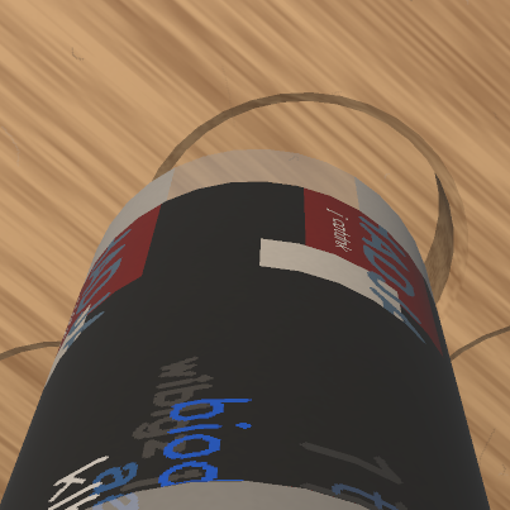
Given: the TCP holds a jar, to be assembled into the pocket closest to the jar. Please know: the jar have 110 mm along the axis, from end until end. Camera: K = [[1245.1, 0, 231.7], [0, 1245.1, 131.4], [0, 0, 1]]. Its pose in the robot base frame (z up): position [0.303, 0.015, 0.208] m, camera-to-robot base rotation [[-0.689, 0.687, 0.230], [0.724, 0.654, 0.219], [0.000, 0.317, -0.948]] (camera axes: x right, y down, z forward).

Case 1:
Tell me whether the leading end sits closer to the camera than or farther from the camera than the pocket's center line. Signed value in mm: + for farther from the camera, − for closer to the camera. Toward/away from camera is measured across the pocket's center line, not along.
-5
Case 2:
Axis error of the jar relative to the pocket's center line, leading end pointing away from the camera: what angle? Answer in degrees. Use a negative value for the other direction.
1
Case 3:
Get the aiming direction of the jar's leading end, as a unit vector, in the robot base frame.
[-0.01, 0.04, -1.00]
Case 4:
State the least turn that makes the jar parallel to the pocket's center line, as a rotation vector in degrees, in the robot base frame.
[-3, -1, 0]
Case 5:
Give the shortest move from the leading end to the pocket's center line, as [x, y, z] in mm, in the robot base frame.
[-1.9, 8.6, 0.0]
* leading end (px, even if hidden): (258, 306)
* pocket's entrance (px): (301, 252)
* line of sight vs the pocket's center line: 24 degrees
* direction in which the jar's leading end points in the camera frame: [0.04, -0.30, 0.95]
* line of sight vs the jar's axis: 25 degrees
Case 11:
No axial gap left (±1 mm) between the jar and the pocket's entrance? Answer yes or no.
no
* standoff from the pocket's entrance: 28 mm
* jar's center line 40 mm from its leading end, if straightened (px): (265, 476)
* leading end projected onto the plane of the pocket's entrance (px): (254, 226)
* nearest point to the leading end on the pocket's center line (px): (312, 336)
